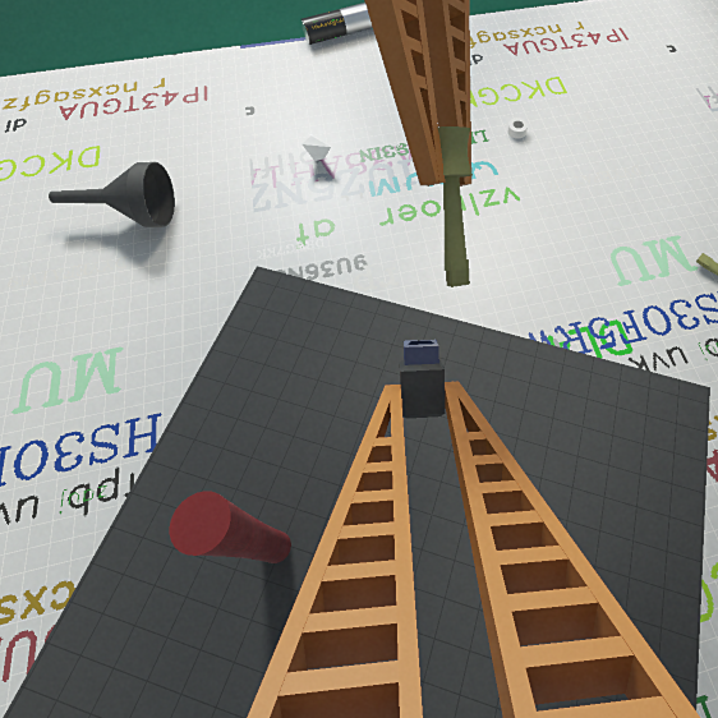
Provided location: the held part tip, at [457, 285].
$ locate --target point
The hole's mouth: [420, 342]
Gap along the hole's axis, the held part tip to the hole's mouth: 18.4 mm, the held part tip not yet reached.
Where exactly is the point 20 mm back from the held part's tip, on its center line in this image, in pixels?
[453, 223]

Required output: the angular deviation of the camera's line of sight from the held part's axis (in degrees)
83.0

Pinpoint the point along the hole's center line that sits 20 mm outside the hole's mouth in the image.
[419, 281]

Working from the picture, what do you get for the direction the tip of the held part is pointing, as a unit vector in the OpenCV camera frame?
[0.06, 0.99, 0.13]

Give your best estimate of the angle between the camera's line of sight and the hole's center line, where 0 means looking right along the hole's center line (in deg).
77.2

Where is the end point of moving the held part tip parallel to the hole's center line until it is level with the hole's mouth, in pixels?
[457, 341]

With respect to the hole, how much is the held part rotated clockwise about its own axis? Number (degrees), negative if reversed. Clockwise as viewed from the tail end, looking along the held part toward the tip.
-29.6

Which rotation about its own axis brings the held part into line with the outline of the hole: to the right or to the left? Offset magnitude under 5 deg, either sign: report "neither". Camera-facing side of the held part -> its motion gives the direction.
left

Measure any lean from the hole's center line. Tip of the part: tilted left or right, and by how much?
Right by 2.1°

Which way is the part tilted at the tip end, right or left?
Right
